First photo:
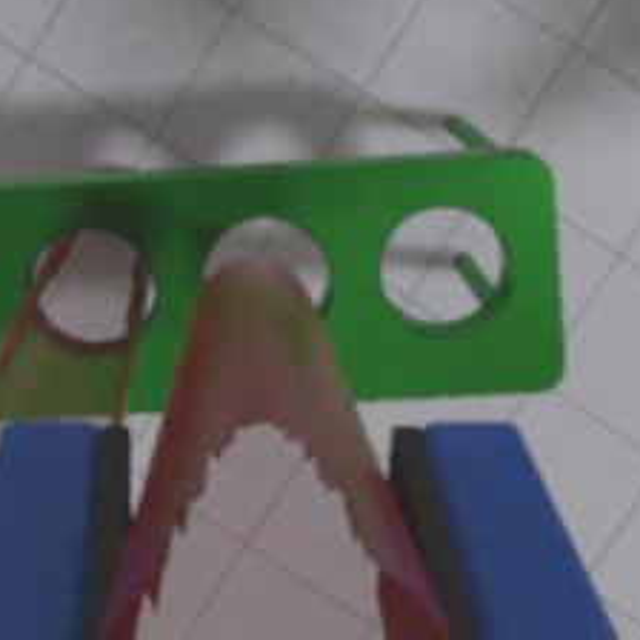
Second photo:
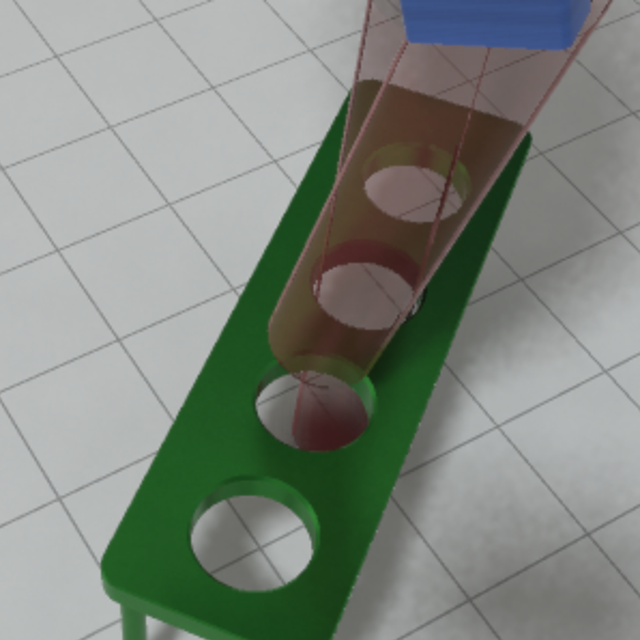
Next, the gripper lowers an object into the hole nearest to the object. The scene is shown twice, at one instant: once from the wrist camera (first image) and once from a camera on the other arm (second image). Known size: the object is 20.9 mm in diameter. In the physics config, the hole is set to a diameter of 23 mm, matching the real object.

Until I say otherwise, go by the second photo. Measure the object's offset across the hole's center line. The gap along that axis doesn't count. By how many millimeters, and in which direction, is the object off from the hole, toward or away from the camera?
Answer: 3 mm away from the camera
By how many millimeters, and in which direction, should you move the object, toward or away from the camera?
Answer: 3 mm toward the camera
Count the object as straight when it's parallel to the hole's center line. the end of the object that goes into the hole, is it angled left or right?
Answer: left
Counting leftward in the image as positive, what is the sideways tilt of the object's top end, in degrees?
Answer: -11.5°
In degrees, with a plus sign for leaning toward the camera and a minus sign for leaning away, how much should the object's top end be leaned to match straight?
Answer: -1.8°
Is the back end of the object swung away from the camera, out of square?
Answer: No
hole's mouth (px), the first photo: (267,282)
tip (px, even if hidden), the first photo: (254,320)
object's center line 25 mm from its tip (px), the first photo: (255,351)
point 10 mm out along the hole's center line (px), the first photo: (269,303)
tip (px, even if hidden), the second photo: (320,343)
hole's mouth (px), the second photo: (314,399)
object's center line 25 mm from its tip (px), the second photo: (366,261)
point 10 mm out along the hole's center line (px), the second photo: (320,368)
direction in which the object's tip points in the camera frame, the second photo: [-0.20, 0.42, 0.88]
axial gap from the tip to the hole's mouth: 13 mm
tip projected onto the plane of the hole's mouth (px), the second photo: (312,385)
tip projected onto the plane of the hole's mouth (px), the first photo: (251,292)
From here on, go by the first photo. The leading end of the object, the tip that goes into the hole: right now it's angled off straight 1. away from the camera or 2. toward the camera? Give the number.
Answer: 1
